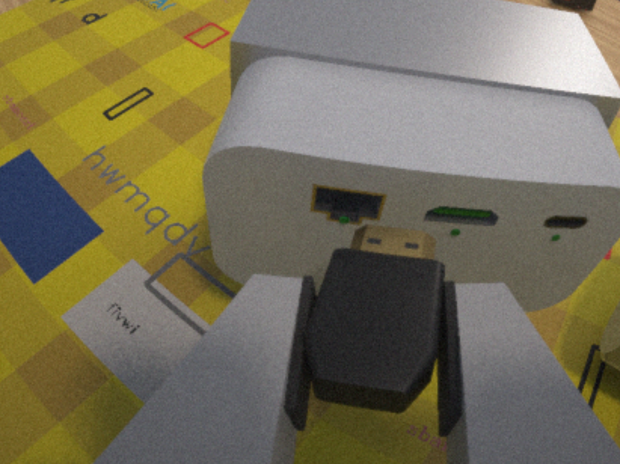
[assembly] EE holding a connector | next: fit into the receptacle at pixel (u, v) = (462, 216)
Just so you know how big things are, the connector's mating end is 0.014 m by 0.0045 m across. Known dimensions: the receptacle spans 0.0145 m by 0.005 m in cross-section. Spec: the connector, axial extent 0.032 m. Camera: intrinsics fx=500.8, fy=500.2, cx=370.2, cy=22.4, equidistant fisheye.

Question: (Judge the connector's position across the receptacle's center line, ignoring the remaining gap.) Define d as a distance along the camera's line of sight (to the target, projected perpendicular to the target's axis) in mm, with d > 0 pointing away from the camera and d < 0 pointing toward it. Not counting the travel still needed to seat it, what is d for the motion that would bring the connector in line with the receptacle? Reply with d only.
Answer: 6
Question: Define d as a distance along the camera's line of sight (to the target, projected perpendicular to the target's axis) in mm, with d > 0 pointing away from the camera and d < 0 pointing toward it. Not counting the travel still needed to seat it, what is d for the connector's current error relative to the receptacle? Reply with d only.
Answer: -6
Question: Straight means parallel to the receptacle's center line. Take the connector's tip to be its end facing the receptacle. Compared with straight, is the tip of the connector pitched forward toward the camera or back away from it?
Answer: The tip is pitched back away from the camera.
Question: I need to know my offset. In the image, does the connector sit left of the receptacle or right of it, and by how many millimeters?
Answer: Left of it, 12 mm
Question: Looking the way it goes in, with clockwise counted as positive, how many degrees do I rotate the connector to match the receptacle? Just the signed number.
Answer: +8
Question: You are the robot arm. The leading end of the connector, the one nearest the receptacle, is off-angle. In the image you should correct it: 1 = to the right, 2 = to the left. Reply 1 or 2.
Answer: 2
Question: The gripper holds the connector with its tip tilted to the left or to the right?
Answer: The tip is tilted to the right.
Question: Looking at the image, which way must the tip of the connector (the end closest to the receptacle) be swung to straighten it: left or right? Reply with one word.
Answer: left
